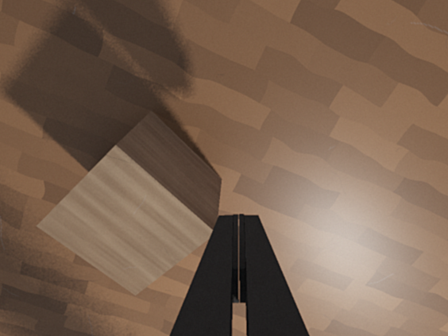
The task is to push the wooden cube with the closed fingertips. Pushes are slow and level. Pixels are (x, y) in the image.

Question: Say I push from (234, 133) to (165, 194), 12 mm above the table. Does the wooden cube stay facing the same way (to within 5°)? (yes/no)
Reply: no
